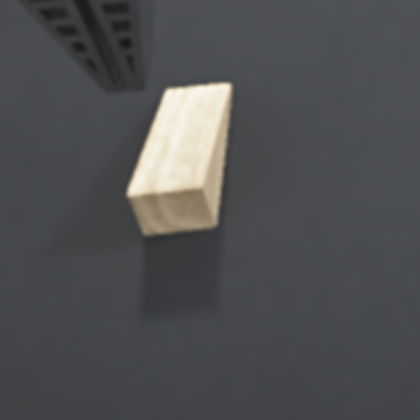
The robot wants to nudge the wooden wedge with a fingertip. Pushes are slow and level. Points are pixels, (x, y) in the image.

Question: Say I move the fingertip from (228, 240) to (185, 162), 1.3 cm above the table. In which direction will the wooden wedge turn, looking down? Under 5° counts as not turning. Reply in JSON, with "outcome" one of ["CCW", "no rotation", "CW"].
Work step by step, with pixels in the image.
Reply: In the image, it goes mostly up.
The center of mass is at (183, 161). Projected to the push's height, it's at (179, 149).
The push's line passes through the center of mass.
Pushing up, through the center of mass, slides it with almost no turn.
Answer: {"outcome": "no rotation"}
